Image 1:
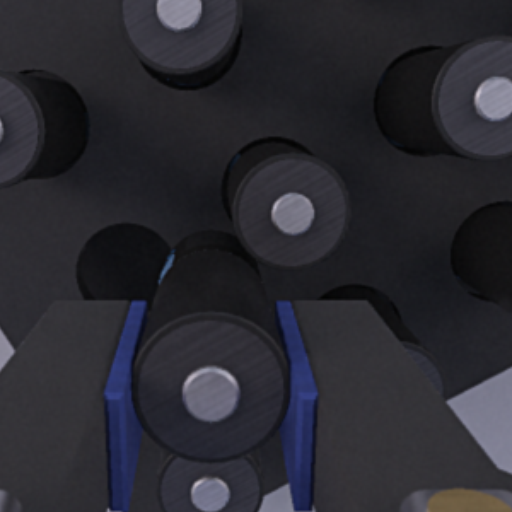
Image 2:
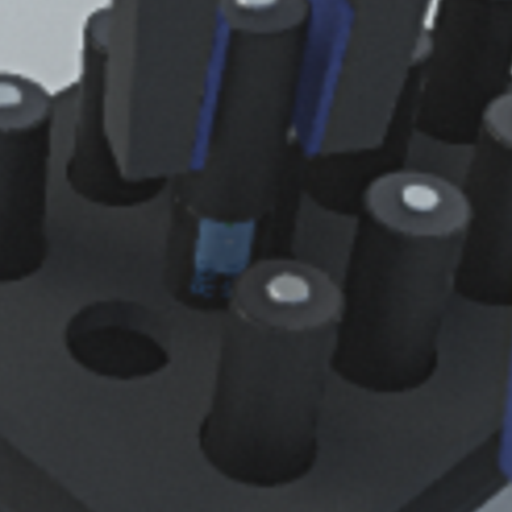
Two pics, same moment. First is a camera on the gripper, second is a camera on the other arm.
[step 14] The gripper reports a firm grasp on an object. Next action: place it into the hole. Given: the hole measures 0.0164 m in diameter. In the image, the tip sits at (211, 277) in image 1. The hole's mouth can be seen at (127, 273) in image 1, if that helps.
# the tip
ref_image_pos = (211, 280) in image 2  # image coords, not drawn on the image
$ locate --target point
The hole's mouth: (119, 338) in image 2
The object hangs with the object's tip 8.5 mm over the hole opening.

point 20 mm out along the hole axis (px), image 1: (112, 303)
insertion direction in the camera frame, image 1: [0.00, -0.24, 0.97]
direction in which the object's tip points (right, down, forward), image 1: [0.00, -0.24, 0.97]
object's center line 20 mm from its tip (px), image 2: (227, 178)
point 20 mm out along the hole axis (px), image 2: (131, 241)
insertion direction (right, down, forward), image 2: [0.03, 0.72, 0.69]
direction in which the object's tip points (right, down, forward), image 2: [0.03, 0.72, 0.69]
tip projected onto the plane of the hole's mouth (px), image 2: (204, 320)
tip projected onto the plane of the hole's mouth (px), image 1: (211, 266)
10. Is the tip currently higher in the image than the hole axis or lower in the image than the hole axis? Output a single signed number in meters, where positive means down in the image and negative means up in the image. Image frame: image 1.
-0.001
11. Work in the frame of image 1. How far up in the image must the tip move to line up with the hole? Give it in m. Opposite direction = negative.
-0.001
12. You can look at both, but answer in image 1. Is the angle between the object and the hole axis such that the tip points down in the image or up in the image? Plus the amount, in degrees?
0°
